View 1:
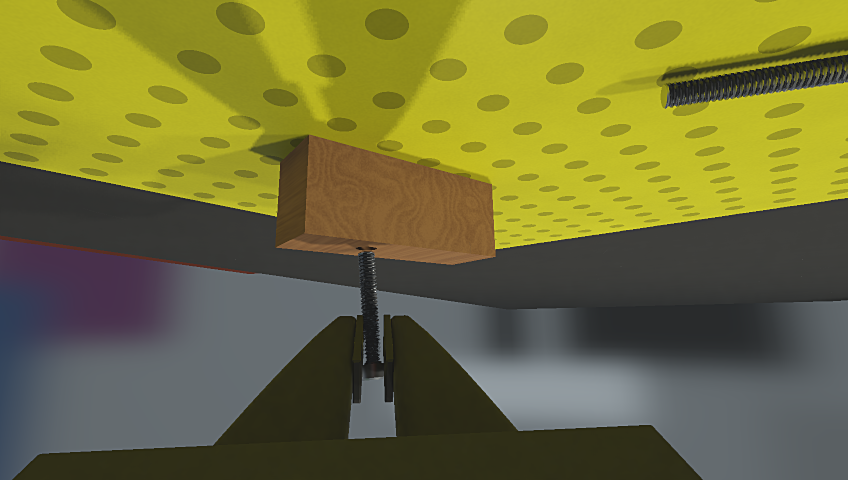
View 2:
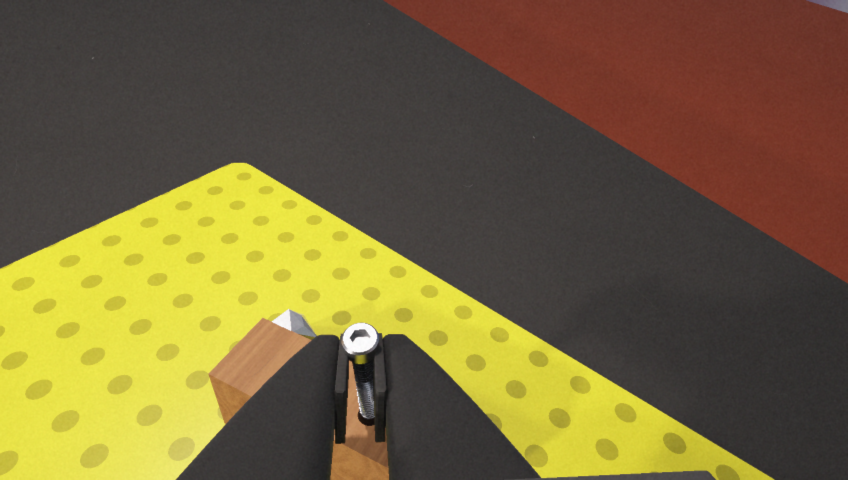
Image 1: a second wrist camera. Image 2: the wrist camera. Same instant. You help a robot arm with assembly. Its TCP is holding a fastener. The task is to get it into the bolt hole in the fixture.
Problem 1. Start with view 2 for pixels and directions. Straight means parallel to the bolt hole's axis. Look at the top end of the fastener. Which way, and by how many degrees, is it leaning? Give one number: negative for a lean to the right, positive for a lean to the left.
+4°

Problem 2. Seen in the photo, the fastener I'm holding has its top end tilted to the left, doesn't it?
Yes

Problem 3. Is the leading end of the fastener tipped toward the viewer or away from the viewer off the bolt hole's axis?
away
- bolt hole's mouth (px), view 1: [366, 248]
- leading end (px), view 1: [366, 253]
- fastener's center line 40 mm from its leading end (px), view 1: [373, 371]
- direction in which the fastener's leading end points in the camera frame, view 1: [-0.10, -0.95, 0.30]
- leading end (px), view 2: [369, 409]
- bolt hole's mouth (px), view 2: [369, 414]
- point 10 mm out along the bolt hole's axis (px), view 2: [370, 397]
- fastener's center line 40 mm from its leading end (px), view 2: [360, 342]
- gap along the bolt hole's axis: 1.5 mm
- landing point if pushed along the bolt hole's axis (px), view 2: [369, 412]
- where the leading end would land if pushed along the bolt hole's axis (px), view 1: [366, 248]
